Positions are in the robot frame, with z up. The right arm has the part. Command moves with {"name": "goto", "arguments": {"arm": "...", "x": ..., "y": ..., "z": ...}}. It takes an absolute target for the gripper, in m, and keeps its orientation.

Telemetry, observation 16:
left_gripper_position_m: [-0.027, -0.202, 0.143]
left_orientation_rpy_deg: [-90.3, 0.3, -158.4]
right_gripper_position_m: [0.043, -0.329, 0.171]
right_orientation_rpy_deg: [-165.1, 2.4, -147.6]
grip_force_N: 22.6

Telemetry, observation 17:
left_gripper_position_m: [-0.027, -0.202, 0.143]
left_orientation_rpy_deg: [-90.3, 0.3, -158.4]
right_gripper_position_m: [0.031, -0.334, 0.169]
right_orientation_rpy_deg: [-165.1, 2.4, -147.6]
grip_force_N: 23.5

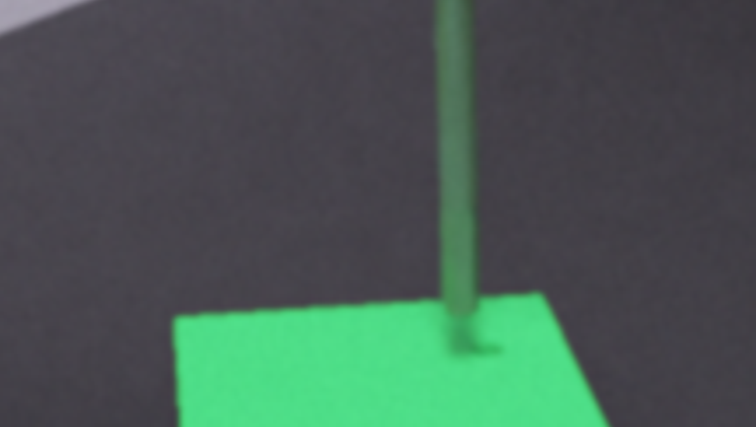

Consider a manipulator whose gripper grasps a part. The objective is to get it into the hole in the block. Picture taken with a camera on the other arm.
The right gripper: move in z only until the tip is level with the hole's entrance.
{"name": "goto", "arguments": {"arm": "right", "x": 0.031, "y": -0.334, "z": 0.164}}
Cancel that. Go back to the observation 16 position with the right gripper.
{"name": "goto", "arguments": {"arm": "right", "x": 0.043, "y": -0.329, "z": 0.171}}
